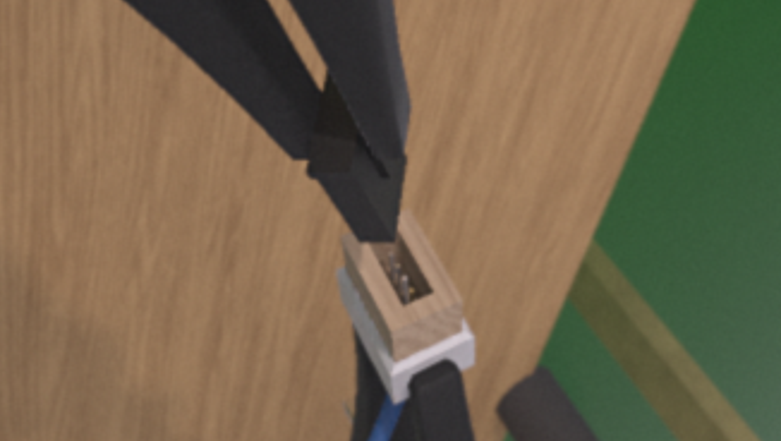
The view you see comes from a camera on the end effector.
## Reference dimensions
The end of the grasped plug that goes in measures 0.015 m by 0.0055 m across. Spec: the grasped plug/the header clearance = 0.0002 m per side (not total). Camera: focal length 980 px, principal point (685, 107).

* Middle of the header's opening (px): (400, 267)
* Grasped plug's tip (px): (384, 200)
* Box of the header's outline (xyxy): [367, 230, 434, 306]
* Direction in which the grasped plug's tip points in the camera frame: [0.00, 0.53, 0.85]
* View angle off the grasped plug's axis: 31°
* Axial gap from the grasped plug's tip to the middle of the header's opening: 26 mm
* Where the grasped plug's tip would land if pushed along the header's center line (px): (393, 287)
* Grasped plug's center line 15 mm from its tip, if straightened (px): (378, 139)
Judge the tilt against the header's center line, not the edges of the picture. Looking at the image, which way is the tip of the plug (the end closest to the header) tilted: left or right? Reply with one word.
right
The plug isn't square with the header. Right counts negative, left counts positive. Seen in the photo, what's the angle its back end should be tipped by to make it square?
-11°
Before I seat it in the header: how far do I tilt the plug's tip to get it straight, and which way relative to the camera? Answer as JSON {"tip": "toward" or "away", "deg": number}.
{"tip": "toward", "deg": 9}
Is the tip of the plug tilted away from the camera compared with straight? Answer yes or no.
yes
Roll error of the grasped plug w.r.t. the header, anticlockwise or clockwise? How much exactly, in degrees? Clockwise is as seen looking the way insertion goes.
33° clockwise
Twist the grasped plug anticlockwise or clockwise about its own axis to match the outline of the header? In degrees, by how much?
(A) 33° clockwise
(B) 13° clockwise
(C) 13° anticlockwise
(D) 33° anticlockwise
D
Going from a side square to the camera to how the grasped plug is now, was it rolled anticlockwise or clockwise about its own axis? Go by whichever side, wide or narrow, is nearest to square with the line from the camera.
Clockwise
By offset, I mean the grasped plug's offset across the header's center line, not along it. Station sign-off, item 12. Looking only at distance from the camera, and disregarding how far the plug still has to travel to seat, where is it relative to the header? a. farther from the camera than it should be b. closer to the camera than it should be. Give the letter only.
b
